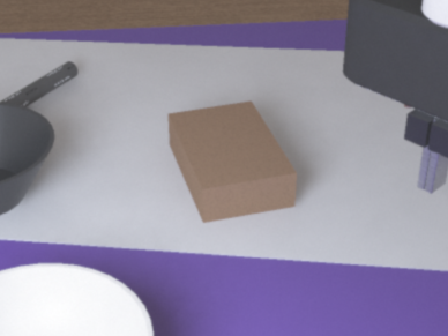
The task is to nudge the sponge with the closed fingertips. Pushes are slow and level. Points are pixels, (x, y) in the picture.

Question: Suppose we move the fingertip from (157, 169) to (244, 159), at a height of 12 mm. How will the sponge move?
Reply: It slides along with almost no turn.
